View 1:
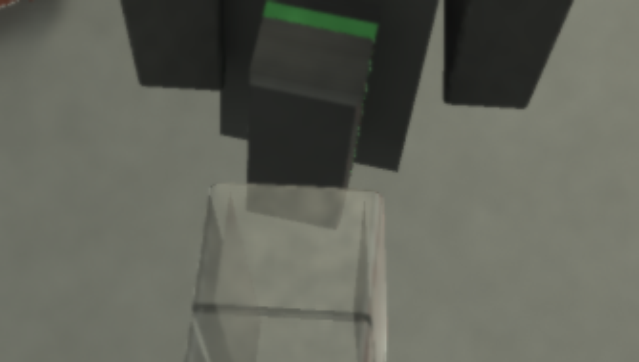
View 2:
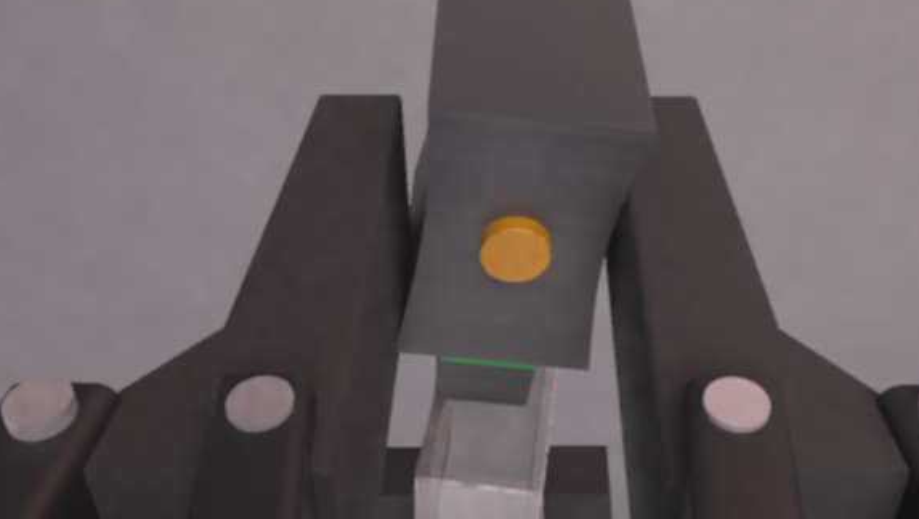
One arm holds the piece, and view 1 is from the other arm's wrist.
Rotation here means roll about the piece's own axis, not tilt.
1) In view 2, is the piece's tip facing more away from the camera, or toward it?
Away
